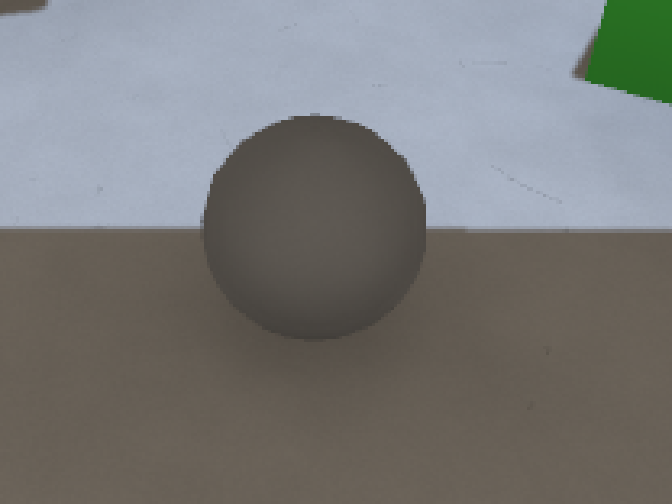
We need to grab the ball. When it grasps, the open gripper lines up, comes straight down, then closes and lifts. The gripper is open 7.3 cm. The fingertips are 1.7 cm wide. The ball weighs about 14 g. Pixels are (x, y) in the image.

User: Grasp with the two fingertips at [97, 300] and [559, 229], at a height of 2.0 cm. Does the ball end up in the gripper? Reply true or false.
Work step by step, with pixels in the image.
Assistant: Way in: clear.
The fingers overlap it by 1.5 cm from their tips.
Width at the pads: 3.3 cm
Once gripped, the pads press on it about 15° from head-on.
Weight: about 14 g
Center of mass: [313, 227], 1.0 cm horizontally from the middle of where it's gripped
The pads can hold that.
Answer: true
